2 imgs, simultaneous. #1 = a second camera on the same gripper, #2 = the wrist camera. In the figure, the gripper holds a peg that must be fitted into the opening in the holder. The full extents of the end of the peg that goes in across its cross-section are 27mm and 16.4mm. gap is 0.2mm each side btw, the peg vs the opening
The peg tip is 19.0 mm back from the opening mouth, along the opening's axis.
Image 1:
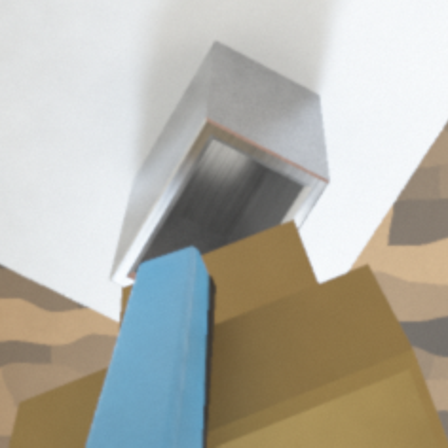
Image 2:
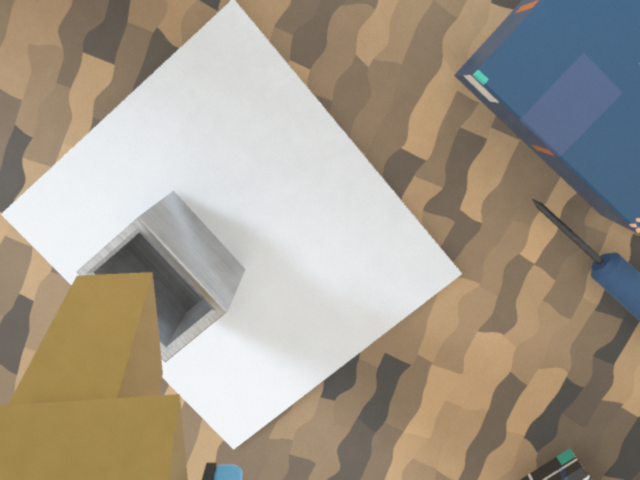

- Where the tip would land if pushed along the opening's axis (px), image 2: [144, 298]
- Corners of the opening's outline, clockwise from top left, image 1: [213, 141], [304, 188], [222, 318], [133, 274]
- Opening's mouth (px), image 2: [151, 292]
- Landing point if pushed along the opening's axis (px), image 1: [231, 239]
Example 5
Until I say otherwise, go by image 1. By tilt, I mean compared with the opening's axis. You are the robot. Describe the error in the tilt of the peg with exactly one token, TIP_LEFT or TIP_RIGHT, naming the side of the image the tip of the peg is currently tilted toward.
TIP_LEFT
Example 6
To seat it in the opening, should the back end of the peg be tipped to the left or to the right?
left
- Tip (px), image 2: [121, 326]
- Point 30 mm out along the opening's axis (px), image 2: [113, 339]
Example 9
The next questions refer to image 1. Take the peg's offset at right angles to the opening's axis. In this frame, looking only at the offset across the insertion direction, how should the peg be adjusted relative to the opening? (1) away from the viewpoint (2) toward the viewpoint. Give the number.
2
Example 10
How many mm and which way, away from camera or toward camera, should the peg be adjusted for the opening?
1.1 mm toward the camera.
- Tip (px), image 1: [228, 302]
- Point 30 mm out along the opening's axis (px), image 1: [209, 337]
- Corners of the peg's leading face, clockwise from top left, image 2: [76, 275], [152, 272], [163, 373], [92, 377]
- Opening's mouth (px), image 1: [217, 232]
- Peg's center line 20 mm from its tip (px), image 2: [104, 378]
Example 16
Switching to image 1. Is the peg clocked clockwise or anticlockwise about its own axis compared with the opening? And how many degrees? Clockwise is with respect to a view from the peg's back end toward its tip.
Clockwise, 40.4°
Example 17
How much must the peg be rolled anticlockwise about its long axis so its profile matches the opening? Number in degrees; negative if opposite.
+40.4
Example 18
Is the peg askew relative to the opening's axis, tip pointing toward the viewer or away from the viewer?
Away
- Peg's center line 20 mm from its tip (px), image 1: [238, 360]
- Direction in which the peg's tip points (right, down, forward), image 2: [-0.12, -0.38, 0.92]
